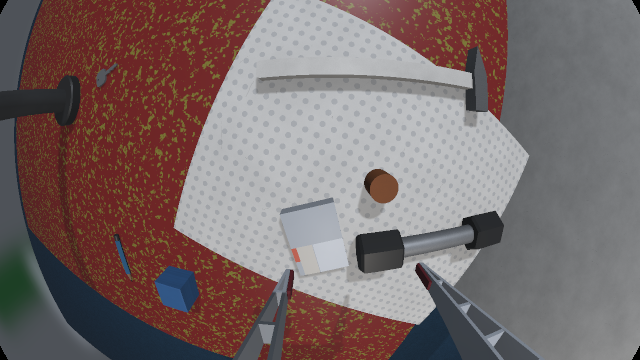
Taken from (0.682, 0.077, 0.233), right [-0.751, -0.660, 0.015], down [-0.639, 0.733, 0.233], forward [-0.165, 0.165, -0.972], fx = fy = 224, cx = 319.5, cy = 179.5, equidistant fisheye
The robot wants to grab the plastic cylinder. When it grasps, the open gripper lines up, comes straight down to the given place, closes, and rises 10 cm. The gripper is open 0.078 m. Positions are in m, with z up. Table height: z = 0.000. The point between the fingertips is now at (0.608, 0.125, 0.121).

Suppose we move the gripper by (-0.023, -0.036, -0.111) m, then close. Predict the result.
It slips out as the fingers close.

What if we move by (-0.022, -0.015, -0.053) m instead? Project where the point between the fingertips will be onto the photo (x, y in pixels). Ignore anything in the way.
(377, 235)

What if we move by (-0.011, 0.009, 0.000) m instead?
(359, 288)

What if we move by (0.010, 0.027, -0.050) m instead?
(316, 251)

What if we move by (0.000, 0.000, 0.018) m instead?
(362, 290)
